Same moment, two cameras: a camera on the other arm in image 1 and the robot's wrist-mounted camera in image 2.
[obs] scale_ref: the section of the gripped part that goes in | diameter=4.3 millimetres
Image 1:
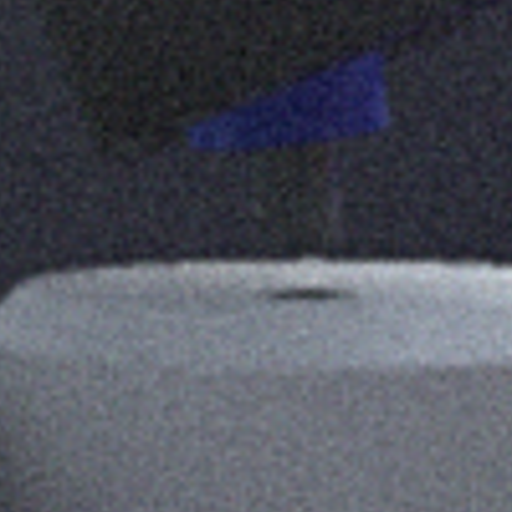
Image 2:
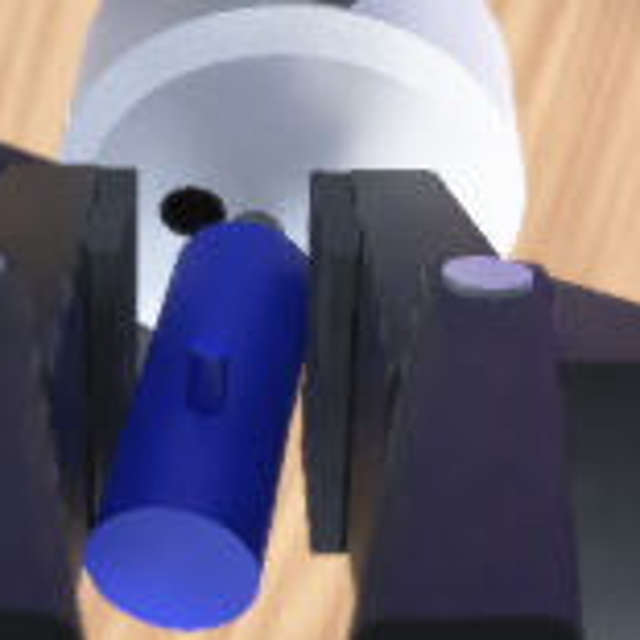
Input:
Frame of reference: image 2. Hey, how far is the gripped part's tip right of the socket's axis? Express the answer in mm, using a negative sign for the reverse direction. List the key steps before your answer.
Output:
Tip at (256, 233), socket at (192, 212)
Gap along the axis ≈ 2.1 mm
Pushed straight in, it lands at (257, 214)
Its miss has a component of 65.3 px right
Scale that way ≈ 13.62 px/mm
Offset = 65.3 / 13.62 = 4.8 mm
=> +4.8
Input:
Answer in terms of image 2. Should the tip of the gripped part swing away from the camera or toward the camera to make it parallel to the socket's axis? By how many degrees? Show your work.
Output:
Tip at (256, 233)
30 mm back along its center line: (183, 526)
If it were straight, that would be at (234, 568)
The difference has a component of 32.8 px toward the camera
At about 10.24 px/mm, that's 32.8 / 10.24 = 3.2 mm
Its back end leans asin(3.2 / 30) = 6° that way, so its tip points away from the camera
=> toward, 6°
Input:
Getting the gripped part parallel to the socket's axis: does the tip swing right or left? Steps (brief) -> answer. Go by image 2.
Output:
Tip at (256, 233)
30 mm back along its center line: (183, 526)
If it were straight, that would be at (234, 568)
The difference has a component of 55.3 px left
At about 17.15 px/mm, that's 55.3 / 17.15 = 3.2 mm
Its back end leans asin(3.2 / 30) = 6° that way, so its tip points right
=> left
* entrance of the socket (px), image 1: (308, 294)
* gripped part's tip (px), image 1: (300, 245)
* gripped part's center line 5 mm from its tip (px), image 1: (290, 150)
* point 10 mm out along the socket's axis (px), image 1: (308, 90)
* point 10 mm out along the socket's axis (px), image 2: (181, 307)
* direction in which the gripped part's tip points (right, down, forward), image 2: [0.15, -0.52, 0.84]
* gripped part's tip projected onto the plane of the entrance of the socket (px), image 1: (300, 286)
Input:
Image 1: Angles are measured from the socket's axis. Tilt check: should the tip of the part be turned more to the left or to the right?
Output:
left
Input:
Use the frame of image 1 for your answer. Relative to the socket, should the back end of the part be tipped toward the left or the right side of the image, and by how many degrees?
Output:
Toward the right side, 6 degrees
